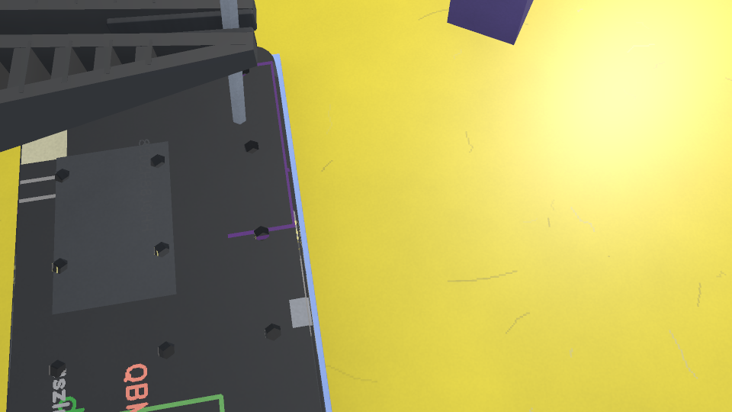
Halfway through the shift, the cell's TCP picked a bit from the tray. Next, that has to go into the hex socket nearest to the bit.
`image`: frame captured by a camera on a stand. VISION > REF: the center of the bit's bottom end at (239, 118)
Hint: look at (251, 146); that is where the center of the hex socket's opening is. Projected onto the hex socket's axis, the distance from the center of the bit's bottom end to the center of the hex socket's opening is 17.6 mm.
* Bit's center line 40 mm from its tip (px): (231, 34)
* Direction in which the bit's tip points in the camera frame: [-0.13, 0.37, 0.92]
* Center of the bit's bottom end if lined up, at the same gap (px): (241, 115)
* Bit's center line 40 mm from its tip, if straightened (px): (209, 25)

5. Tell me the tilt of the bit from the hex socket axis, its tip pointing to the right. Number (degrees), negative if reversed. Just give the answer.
-6

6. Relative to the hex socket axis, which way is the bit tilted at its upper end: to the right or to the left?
Right

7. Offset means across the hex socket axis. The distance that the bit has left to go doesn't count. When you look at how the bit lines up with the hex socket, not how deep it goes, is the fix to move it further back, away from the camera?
Yes

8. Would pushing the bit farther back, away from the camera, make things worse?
No

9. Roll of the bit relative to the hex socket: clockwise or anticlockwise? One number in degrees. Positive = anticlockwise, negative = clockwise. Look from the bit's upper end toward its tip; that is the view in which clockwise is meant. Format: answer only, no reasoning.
1

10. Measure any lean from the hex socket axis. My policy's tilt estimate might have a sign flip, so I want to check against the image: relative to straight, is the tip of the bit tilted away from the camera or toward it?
The tip is tilted away from the camera.

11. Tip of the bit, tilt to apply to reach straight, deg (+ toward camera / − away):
6°

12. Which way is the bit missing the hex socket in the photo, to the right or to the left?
It's missing it to the left.

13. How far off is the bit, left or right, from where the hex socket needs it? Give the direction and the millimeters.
0.9 mm left
